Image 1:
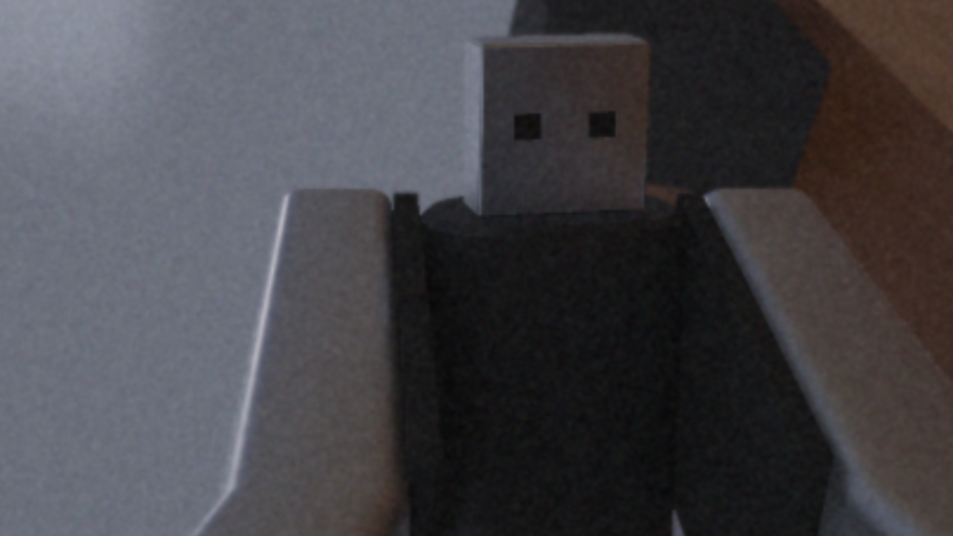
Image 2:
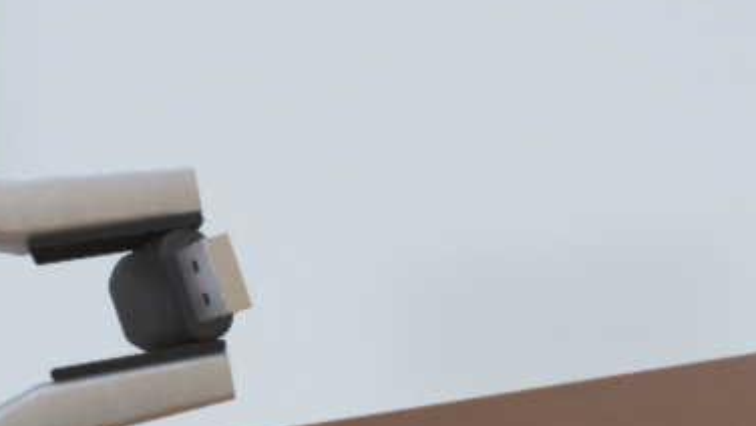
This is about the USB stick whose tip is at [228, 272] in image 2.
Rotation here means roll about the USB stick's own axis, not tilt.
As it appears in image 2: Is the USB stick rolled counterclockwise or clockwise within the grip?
counterclockwise
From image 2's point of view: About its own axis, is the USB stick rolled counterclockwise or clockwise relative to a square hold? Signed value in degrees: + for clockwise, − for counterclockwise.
-9
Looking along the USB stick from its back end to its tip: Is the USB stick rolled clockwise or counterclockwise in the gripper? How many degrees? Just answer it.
clockwise, 9°
